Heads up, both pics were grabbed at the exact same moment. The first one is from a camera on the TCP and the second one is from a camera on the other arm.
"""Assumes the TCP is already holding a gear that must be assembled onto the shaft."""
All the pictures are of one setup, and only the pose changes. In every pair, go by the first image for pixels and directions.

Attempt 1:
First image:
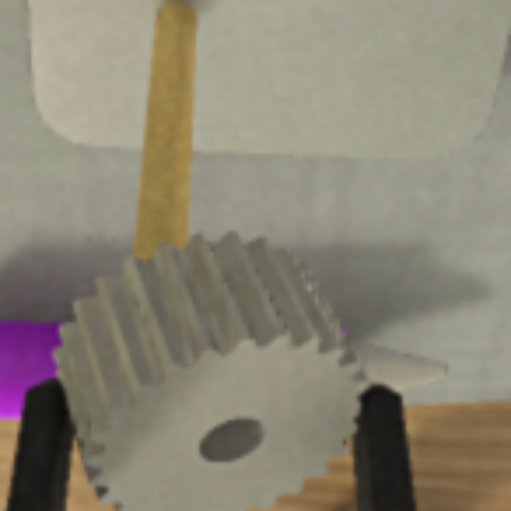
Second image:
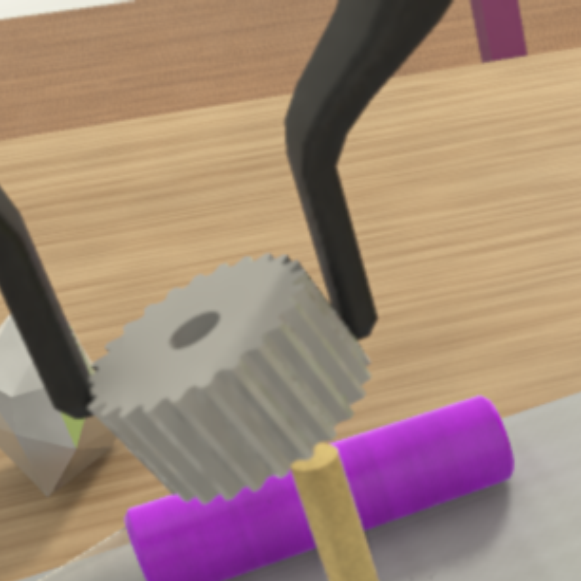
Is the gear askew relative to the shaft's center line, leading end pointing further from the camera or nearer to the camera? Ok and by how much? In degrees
further, 1.7 deg

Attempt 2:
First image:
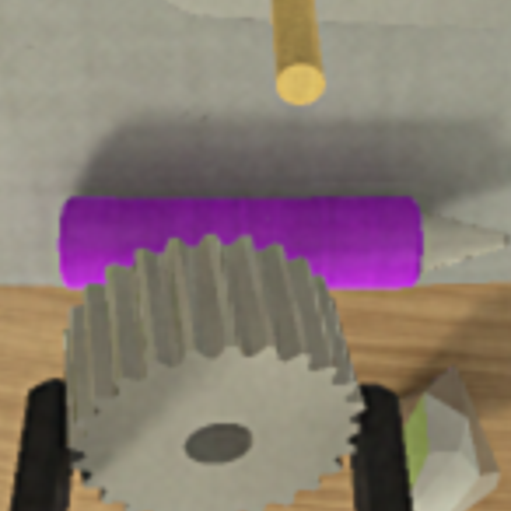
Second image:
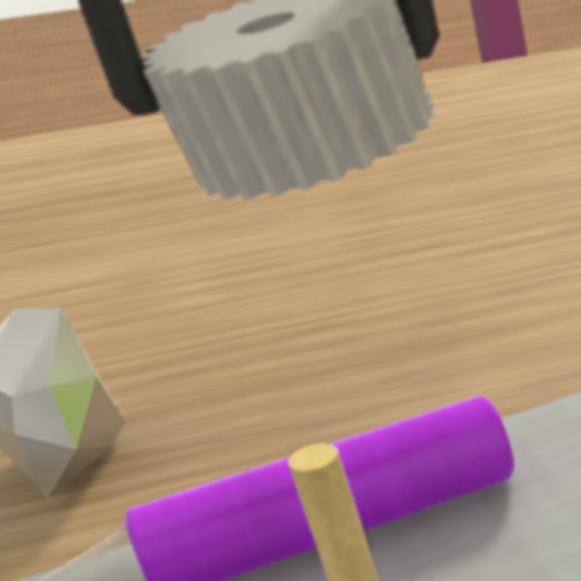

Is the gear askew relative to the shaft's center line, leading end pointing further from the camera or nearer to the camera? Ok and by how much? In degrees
nearer, 0.6 deg
